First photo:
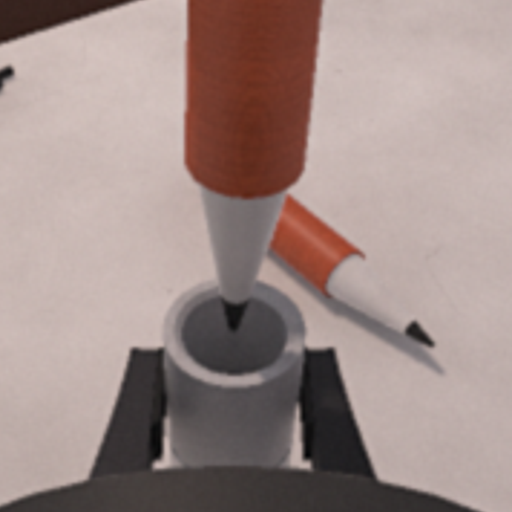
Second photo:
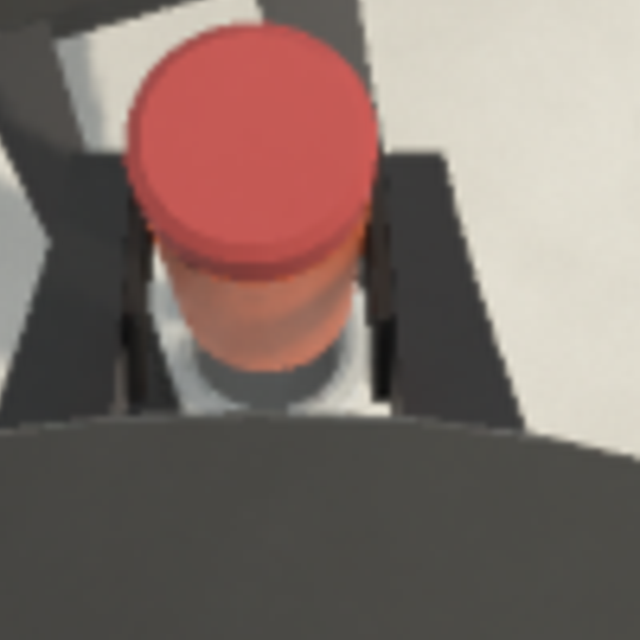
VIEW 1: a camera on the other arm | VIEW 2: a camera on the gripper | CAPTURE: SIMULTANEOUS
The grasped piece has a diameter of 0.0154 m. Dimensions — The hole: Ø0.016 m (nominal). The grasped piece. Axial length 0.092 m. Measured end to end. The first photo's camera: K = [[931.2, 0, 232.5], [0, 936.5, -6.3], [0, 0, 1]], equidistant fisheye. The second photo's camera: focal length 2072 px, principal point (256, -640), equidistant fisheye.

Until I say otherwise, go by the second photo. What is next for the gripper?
It's lined up and straight, so slide it straight in.
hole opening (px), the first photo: (234, 329)
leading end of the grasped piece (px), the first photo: (233, 328)
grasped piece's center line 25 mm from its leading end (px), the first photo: (241, 204)
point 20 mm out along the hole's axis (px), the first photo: (237, 235)
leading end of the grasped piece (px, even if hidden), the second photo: (269, 334)
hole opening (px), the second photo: (267, 334)
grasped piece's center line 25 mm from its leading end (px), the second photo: (266, 299)
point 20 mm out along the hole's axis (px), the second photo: (268, 301)
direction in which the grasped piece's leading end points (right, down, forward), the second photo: [0.02, 0.57, 0.82]
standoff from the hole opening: 0.0002 m
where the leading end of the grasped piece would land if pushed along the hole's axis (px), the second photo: (269, 334)
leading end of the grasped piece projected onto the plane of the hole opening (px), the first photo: (233, 328)
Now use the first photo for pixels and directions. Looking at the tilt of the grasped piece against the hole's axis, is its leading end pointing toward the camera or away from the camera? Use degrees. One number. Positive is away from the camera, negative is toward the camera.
-1
